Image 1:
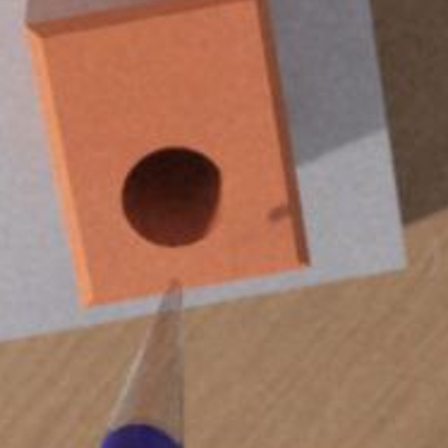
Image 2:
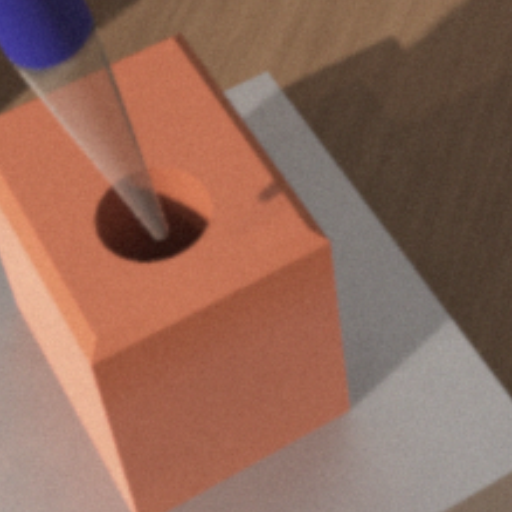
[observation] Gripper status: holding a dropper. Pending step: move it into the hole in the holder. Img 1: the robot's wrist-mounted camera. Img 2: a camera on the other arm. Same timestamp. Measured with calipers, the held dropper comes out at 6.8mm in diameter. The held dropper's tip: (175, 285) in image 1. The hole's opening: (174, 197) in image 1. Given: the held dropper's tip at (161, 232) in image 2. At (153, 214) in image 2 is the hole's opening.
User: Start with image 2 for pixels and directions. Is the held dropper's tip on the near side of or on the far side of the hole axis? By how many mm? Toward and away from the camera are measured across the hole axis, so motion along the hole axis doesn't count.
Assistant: 7.1 mm to the near side
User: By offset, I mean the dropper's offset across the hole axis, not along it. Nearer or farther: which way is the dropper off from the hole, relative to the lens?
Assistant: Nearer
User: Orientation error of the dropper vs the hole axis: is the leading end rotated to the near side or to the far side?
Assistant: far side
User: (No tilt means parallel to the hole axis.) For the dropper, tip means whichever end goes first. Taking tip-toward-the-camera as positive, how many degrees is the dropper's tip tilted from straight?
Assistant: -5 degrees
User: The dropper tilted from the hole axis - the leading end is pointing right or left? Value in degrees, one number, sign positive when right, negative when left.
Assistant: 9
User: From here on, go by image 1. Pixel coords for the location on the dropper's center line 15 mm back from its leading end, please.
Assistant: (160, 359)
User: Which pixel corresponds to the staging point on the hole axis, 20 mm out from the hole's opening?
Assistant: (190, 269)
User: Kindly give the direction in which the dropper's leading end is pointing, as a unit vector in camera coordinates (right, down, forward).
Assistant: [0.14, -0.32, 0.94]
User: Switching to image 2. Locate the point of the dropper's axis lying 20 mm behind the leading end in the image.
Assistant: (93, 112)
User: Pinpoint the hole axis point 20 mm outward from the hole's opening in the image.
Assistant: (120, 73)
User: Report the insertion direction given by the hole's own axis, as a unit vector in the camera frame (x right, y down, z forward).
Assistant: [0.03, 0.67, 0.74]
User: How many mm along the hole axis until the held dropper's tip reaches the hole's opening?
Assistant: 6.3 mm
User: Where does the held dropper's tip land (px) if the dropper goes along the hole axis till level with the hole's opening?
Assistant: (170, 273)
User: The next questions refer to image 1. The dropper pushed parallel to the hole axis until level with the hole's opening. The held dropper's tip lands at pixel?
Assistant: (170, 262)
